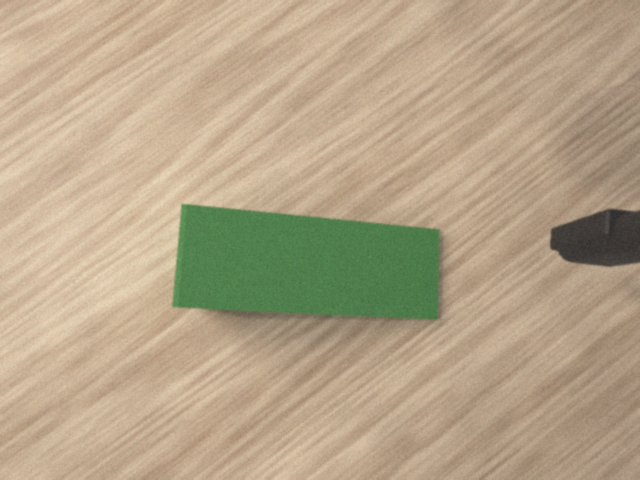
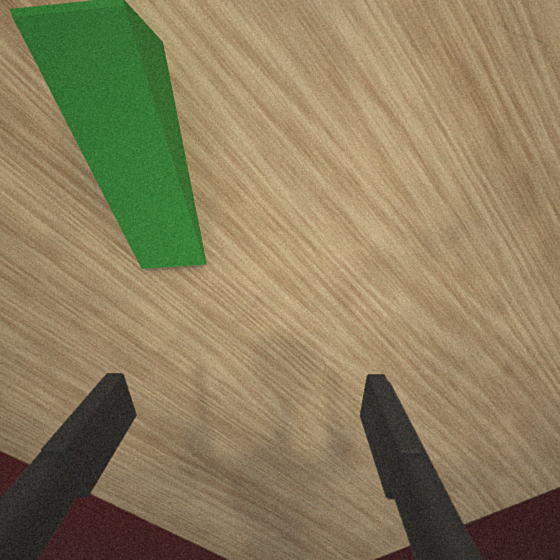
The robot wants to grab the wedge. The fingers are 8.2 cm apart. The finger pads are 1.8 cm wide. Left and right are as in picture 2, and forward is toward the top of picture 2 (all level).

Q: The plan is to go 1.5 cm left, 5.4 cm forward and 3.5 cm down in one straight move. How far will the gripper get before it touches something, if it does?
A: All the way
